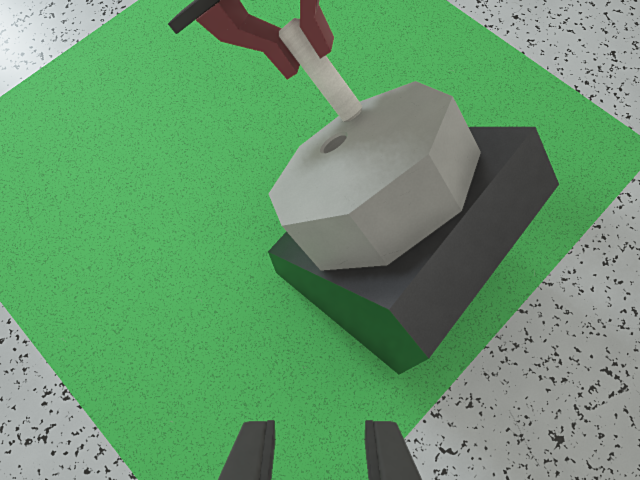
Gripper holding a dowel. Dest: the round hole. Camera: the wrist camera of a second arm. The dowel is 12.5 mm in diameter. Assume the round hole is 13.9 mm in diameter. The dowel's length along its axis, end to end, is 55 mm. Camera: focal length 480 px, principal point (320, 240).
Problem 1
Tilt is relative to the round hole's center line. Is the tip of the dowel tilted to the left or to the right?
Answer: The tip is tilted to the right.

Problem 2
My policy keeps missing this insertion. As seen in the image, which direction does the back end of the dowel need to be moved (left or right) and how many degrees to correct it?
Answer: Right, 3 degrees

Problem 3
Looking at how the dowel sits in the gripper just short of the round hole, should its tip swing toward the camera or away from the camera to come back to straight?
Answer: Its tip should swing 10° away from the camera.

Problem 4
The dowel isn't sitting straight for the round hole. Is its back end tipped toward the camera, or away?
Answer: Away

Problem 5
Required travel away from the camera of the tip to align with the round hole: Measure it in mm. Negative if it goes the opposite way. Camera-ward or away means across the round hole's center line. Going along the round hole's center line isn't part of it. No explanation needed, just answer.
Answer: -11

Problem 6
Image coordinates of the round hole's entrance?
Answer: (333, 142)

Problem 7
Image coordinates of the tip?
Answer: (354, 115)

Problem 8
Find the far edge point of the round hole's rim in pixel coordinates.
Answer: (330, 138)

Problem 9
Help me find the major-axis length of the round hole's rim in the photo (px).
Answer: 28 px

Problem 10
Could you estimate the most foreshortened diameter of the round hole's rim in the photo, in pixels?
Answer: 11 px

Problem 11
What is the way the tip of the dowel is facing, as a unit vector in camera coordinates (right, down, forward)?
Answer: [0.62, 0.71, 0.34]

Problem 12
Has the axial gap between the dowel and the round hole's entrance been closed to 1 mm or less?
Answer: yes

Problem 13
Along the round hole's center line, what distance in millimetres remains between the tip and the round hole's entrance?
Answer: 1 mm

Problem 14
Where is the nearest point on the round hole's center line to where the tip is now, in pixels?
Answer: (332, 141)

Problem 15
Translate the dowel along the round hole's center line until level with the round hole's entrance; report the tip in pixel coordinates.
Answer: (355, 117)

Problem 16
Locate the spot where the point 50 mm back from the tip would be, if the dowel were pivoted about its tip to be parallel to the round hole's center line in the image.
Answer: (298, 30)
